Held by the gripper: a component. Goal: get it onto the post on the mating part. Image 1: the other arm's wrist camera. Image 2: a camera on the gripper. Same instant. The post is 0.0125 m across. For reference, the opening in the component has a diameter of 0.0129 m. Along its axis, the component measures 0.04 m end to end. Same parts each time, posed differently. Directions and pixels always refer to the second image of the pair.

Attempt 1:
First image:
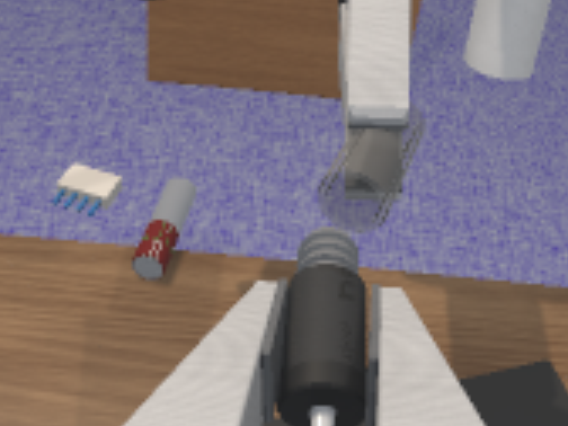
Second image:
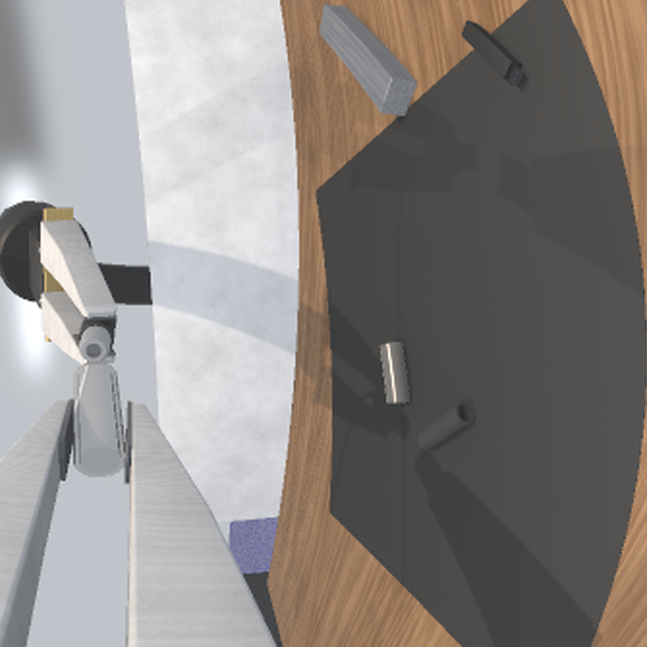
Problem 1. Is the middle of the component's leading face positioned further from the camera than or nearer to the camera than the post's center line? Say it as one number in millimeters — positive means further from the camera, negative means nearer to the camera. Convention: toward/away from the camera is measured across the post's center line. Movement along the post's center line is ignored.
4.5
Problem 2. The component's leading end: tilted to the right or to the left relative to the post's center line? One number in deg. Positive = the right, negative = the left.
-9
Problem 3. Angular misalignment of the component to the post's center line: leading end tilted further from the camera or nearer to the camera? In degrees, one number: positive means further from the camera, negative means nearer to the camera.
-14
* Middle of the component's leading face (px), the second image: [95, 378]
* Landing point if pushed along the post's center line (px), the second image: [98, 362]

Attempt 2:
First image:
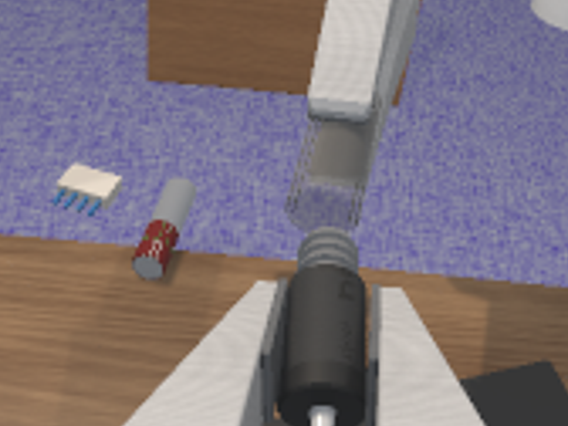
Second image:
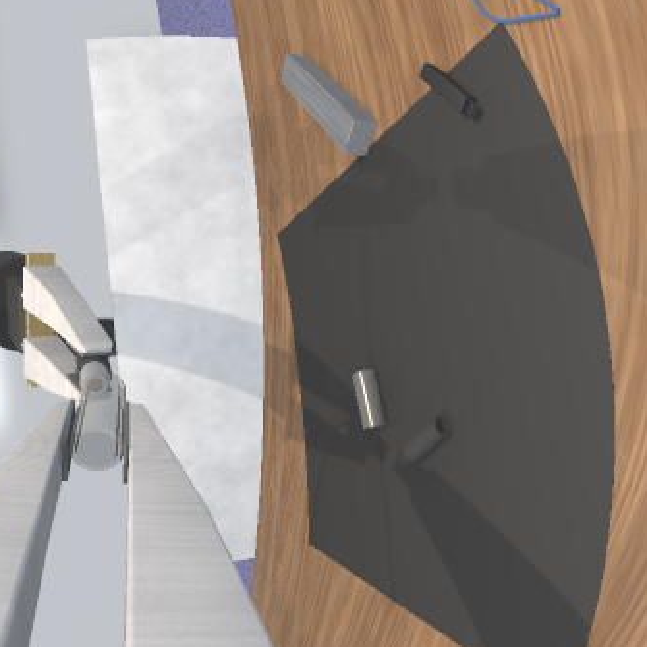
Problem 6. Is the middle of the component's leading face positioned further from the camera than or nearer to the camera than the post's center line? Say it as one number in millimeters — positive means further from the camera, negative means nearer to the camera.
-1.3
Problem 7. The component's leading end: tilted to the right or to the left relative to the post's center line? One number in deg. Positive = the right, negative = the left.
7
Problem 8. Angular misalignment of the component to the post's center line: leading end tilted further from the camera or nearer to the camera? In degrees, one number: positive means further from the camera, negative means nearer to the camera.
-7
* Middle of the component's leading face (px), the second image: [103, 390]
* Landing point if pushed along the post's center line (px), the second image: [102, 380]

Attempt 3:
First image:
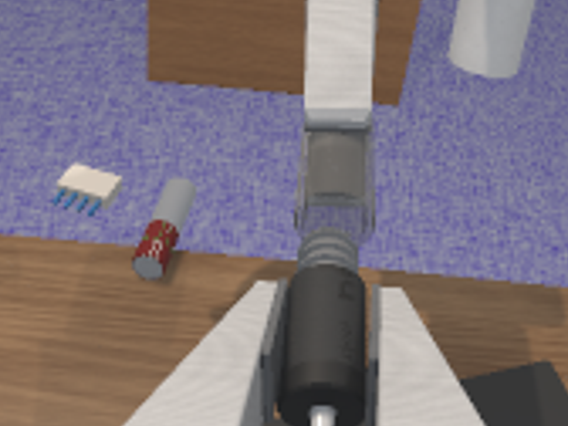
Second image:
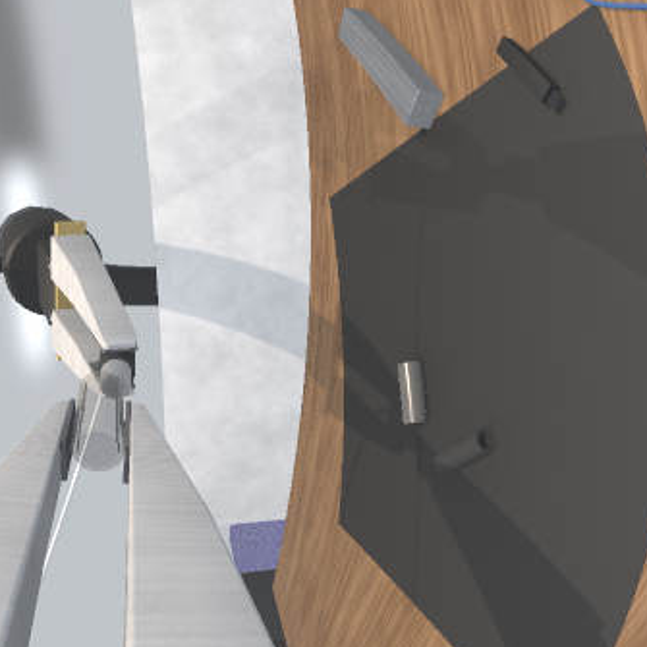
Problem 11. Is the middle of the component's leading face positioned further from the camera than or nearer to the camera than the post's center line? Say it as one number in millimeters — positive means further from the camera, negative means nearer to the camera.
1.5
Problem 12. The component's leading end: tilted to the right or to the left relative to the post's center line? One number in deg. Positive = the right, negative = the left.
-2
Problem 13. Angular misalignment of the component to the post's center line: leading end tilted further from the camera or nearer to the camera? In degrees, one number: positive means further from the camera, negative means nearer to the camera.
0
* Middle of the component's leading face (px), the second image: [100, 390]
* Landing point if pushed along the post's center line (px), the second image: [100, 389]

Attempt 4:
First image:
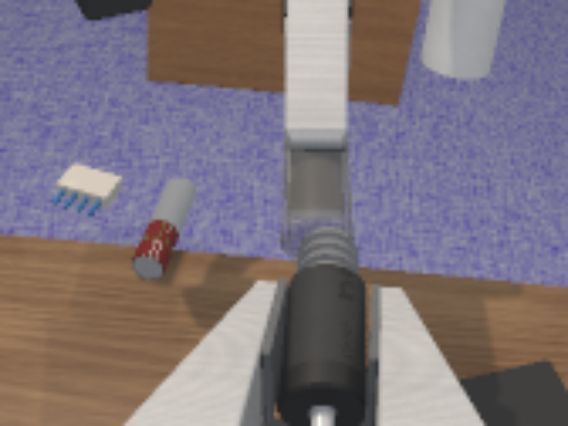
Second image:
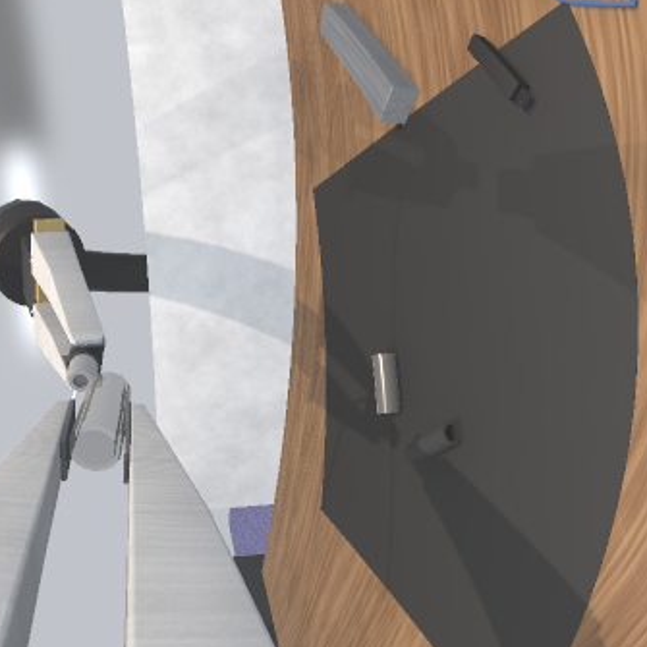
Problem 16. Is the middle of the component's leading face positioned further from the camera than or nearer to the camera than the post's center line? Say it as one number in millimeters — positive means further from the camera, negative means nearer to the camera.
-4.3
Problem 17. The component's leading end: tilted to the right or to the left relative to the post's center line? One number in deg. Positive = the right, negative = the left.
4
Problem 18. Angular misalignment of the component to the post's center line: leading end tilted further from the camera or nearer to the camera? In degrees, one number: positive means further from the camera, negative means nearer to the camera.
2
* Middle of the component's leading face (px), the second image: [109, 391]
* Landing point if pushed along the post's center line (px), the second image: [110, 376]
